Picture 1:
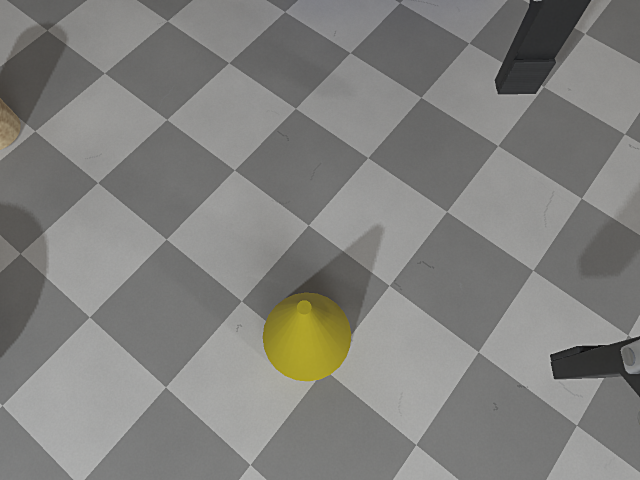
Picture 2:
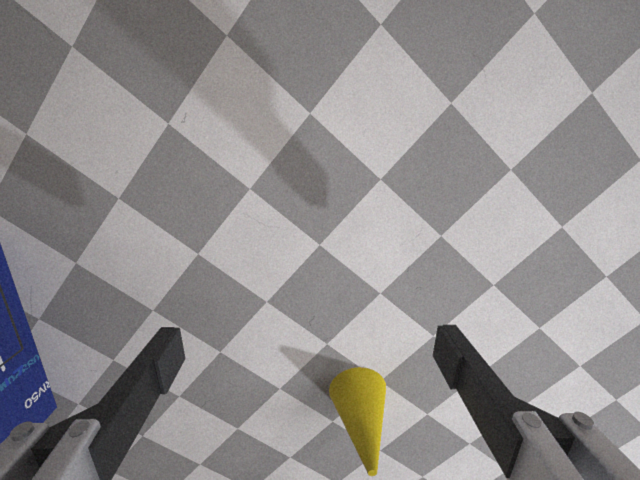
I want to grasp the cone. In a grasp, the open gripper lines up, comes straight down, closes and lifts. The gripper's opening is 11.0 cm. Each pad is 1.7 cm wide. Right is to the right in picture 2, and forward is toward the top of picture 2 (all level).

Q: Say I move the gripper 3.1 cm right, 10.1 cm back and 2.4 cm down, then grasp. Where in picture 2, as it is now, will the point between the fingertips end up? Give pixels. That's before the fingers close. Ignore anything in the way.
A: [361, 446]

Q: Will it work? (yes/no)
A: yes
